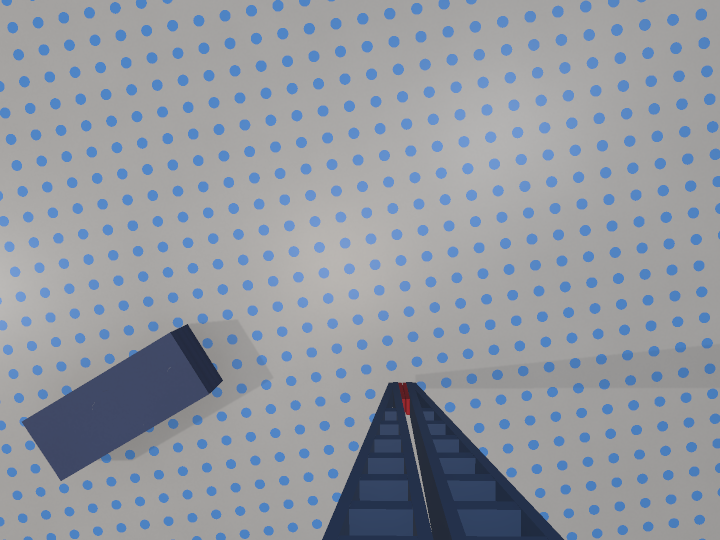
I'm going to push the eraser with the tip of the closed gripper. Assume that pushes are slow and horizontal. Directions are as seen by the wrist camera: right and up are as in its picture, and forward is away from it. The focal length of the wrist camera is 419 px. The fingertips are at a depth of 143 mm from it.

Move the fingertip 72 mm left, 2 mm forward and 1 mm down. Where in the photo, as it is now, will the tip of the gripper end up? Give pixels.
[192, 391]

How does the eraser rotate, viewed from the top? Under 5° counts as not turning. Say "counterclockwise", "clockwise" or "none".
none
